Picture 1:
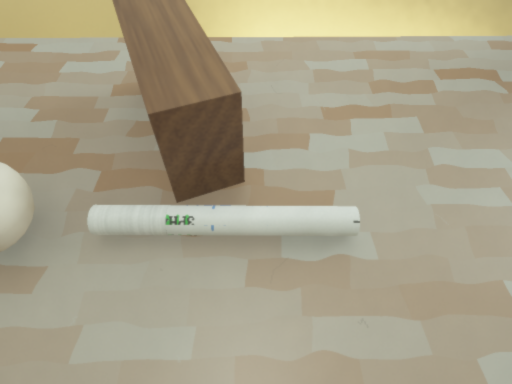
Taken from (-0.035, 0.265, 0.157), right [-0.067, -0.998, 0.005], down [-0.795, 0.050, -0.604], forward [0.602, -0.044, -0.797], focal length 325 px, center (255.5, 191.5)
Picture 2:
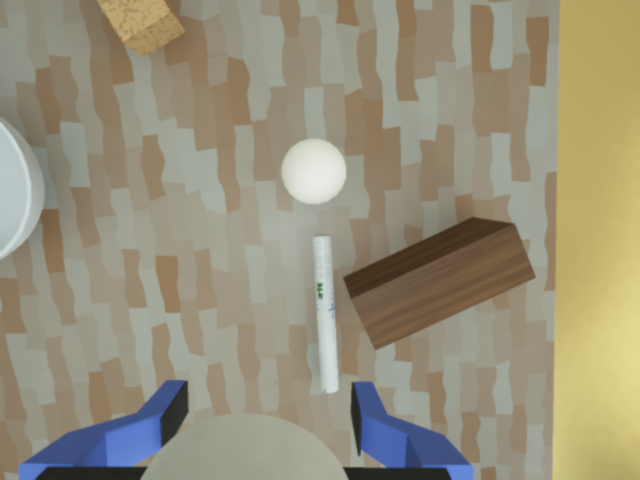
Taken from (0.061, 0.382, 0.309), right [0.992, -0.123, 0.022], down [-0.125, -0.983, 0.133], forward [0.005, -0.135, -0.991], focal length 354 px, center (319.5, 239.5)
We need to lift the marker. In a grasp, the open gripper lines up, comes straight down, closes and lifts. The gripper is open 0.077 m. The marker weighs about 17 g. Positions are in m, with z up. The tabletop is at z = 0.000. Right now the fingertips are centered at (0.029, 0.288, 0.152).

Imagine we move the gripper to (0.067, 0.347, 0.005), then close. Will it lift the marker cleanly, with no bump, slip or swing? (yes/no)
yes

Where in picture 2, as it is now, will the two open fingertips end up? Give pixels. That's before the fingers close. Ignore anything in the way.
(279, 231) and (368, 232)

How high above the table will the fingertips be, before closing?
0.005 m

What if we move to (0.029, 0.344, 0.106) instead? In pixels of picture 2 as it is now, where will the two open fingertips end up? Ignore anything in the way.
(199, 263) and (332, 265)
